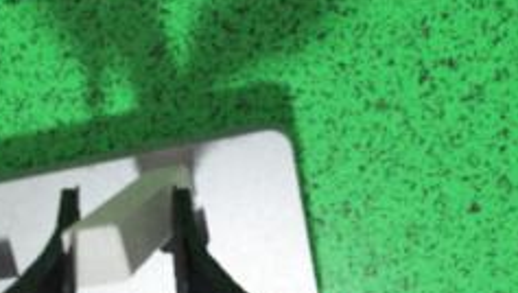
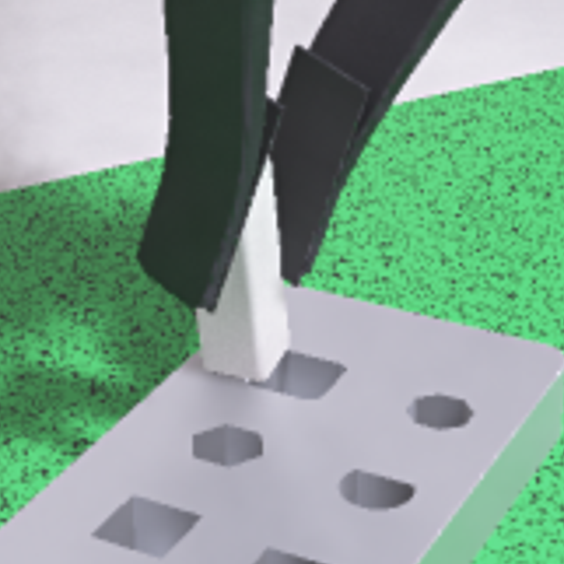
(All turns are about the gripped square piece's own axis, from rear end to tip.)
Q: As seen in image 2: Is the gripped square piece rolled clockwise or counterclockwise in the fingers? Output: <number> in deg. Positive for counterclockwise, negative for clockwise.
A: 16
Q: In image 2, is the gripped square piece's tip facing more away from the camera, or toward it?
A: away
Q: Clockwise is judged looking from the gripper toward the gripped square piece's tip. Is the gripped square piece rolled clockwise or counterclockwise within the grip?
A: counterclockwise
